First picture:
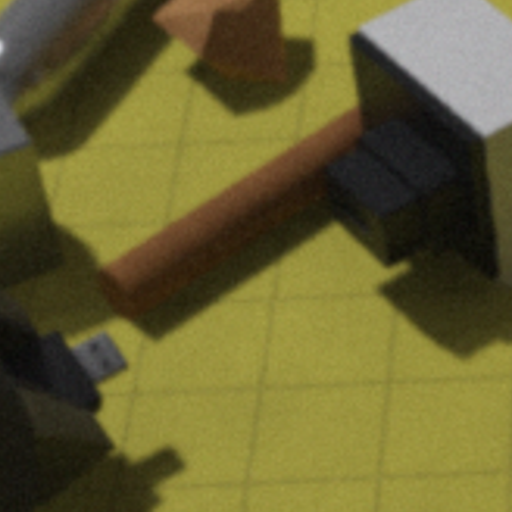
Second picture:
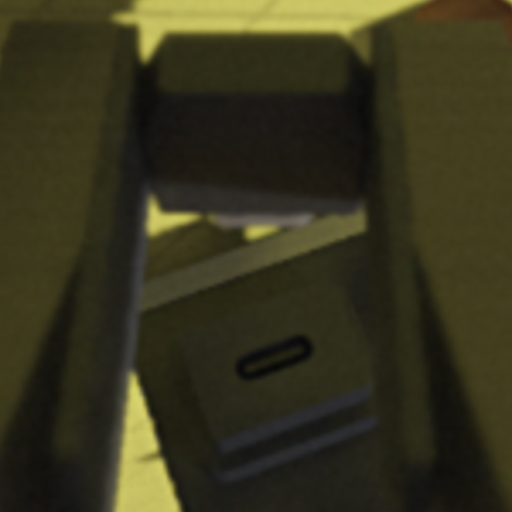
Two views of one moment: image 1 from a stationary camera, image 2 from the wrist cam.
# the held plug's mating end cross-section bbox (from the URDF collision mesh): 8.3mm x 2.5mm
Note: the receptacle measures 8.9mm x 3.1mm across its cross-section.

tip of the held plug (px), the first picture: x=117, y=349
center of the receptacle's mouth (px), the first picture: x=355, y=218
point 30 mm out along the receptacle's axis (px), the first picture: x=207, y=297
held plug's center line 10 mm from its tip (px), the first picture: x=64, y=377
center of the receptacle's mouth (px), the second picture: x=274, y=357
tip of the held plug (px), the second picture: x=259, y=212
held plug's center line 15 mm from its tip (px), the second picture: x=256, y=142
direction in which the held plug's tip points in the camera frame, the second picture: [0.03, 0.44, 0.90]
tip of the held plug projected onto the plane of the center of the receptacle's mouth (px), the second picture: x=269, y=351
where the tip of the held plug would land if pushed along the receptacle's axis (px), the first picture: x=357, y=222
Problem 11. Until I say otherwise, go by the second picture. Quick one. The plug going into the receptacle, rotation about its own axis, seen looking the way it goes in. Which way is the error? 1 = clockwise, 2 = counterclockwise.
1
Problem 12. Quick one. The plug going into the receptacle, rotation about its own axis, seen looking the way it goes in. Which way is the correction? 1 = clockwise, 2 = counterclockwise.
2
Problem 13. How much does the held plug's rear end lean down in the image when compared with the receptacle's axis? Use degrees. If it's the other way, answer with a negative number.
0
